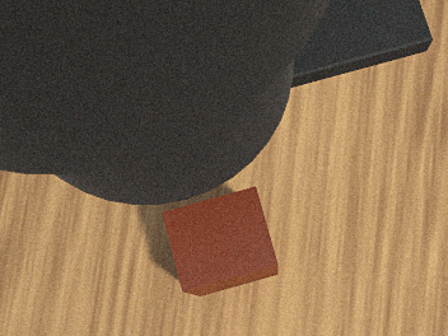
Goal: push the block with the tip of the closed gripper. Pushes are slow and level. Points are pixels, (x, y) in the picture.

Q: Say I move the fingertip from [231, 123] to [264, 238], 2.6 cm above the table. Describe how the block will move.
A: It slides, and turns clockwise by about 35° (seen from above).
